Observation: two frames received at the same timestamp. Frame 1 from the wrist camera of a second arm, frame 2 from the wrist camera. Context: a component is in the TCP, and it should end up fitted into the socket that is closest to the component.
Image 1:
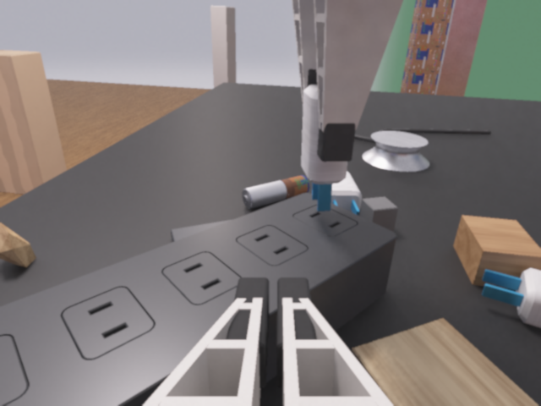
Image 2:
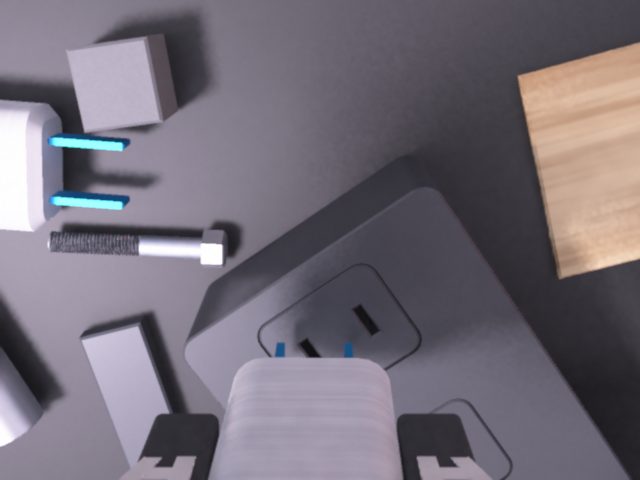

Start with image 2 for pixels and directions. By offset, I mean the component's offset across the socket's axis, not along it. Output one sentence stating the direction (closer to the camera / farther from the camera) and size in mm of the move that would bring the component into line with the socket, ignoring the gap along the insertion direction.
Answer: Move it 1 mm closer to the camera.
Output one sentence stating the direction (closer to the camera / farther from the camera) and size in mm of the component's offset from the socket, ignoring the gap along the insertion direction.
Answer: The component is 1 mm farther from the camera.
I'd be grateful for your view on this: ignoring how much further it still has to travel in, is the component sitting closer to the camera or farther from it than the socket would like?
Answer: farther
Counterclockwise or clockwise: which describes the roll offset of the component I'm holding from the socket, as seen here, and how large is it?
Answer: Clockwise, 35°.
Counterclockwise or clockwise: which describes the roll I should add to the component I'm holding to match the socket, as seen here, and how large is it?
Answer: Counterclockwise, 35°.
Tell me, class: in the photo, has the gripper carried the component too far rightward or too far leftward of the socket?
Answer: It has carried it too far leftward.
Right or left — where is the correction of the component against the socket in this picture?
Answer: Right
